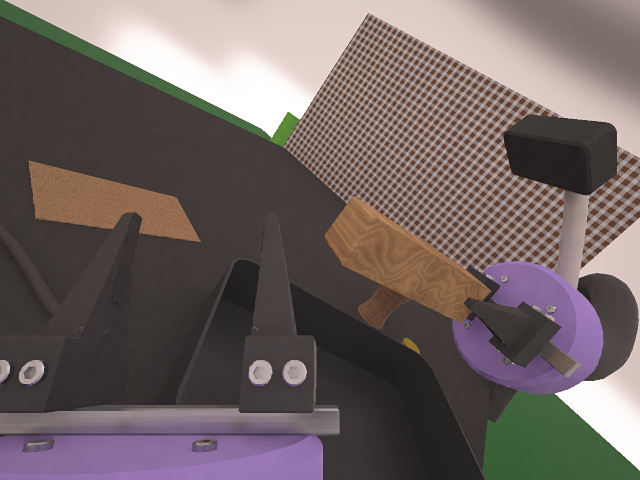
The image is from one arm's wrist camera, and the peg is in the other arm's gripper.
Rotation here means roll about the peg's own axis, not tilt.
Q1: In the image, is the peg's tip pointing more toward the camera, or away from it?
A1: toward
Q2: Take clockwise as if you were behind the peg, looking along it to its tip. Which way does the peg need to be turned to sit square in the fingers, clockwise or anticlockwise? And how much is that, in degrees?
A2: clockwise, 4.1°
